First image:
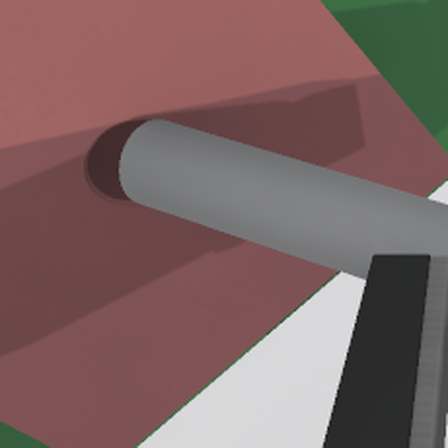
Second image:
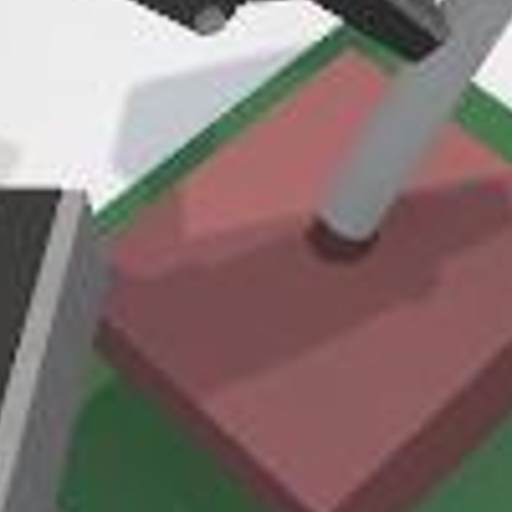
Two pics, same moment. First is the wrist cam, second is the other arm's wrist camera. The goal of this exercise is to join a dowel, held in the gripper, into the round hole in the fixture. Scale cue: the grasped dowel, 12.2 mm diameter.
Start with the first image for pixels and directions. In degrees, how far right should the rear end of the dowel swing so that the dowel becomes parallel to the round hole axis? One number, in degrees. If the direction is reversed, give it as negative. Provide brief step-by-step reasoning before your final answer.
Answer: Tip at (152, 162)
30 mm back along its center line: (325, 217)
If it were straight, that would be at (221, 285)
The difference has a component of 126.3 px right
At about 8.03 px/mm, that's 126.3 / 8.03 = 15.7 mm
Its rear end leans asin(15.7 / 30) = 32° that way, so its tip points left
Final answer: -32
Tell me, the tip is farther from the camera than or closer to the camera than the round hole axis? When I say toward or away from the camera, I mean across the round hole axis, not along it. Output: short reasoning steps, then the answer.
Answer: The first image: tip at (152, 162), round hole at (136, 163)
The second image: tip at (347, 215), round hole at (342, 234)
Let g be the gap along the axis, d the offset away from the first image's camera, and s the offset to the right in the first image
s ≈ 2.0 mm
In the first image it looks 0.7 mm out along the axis: 0.56 g + 0.83 d - 0.01 s = 0.7
In the second image it looks 3.5 mm out along the axis: 0.57 g - 0.79 d + 0.25 s = 3.5
Solving: g = 3.3 mm, d = -1.4 mm
Final answer: Closer
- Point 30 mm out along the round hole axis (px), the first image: (202, 284)
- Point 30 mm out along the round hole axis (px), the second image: (326, 142)
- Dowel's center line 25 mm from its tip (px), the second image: (402, 128)
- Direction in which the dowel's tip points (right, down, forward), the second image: [-0.46, 0.66, 0.60]
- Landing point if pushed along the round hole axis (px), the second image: (348, 225)
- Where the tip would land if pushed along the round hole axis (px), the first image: (145, 150)
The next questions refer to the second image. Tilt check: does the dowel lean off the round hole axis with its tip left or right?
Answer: Left
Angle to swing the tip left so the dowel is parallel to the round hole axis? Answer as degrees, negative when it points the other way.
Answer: -31
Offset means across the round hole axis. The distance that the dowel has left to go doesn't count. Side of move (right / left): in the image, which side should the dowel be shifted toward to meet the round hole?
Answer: Left
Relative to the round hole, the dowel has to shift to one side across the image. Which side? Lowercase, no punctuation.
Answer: left
